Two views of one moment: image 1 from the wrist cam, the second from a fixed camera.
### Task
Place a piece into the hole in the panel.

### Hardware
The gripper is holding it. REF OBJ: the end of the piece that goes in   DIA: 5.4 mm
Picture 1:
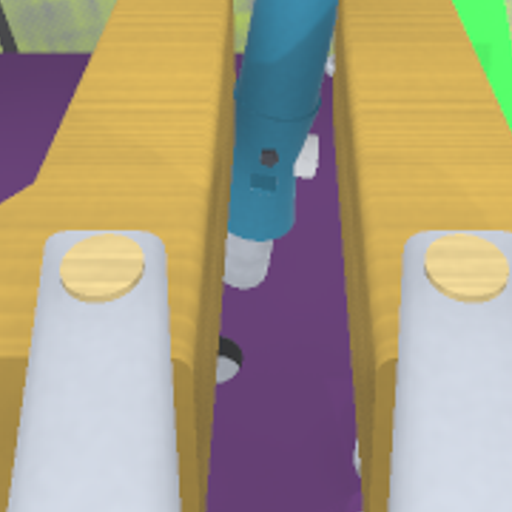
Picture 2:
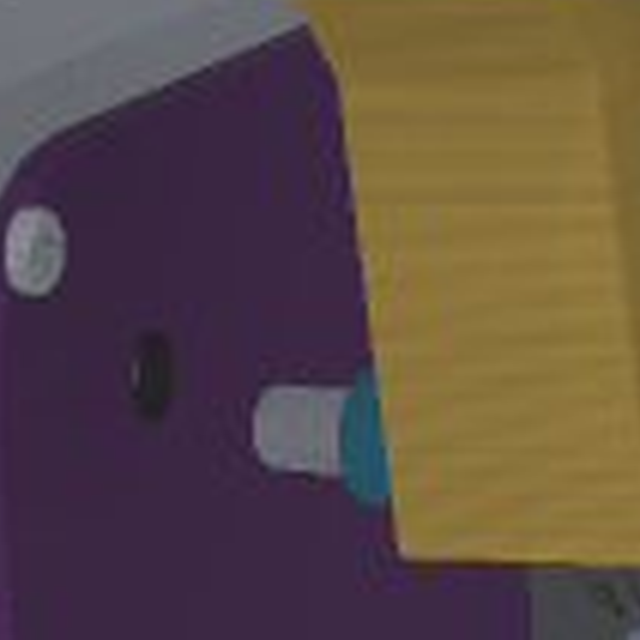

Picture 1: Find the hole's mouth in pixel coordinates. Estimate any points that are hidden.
(213, 359)
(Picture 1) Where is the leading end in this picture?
(240, 269)
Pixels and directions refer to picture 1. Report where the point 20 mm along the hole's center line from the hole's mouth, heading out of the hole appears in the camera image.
(208, 207)
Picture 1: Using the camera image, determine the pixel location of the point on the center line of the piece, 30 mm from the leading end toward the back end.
(291, 25)
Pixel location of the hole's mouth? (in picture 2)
(153, 376)
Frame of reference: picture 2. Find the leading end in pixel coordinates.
(275, 425)
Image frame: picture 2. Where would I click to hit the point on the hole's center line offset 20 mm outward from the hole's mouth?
(428, 392)
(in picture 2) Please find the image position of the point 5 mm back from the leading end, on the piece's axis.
(338, 432)
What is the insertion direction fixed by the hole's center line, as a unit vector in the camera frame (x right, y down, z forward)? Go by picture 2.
[-0.86, 0.05, 0.51]
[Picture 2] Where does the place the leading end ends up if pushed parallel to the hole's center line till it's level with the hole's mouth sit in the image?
(135, 417)
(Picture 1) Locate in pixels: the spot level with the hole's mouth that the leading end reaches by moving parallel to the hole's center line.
(242, 343)
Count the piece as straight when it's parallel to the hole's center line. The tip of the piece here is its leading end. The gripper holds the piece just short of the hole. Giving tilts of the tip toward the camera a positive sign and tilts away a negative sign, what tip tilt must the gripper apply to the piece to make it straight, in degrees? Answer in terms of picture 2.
+10.0°
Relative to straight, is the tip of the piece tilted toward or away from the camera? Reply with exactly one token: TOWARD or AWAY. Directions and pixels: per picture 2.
AWAY
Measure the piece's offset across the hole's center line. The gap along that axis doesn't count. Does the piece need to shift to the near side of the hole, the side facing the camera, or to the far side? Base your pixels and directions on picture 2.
far
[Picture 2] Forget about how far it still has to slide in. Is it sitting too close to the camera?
Yes
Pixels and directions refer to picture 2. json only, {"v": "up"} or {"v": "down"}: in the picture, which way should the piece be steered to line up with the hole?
{"v": "up"}
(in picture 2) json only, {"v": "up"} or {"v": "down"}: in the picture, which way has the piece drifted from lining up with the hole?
{"v": "down"}
